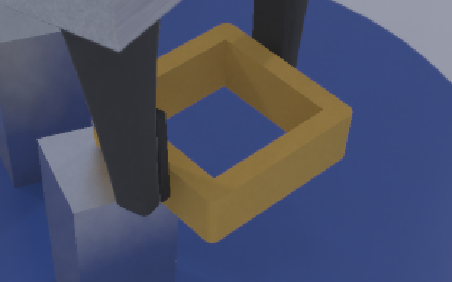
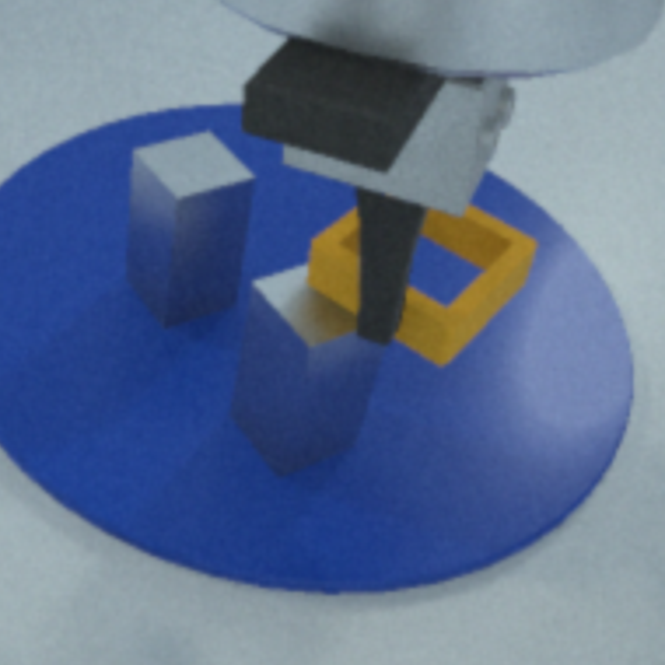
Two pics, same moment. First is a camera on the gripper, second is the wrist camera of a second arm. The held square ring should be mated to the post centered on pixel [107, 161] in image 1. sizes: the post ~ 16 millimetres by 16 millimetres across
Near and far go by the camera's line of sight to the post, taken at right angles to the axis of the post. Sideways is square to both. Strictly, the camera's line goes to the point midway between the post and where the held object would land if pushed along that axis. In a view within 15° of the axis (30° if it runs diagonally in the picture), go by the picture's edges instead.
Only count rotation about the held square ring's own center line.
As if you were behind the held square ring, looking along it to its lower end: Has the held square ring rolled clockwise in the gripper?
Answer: yes

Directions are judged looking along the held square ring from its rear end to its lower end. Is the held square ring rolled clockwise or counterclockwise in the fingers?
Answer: clockwise

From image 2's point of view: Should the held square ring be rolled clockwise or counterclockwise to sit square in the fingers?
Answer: counterclockwise

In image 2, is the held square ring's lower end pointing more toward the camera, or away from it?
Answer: away
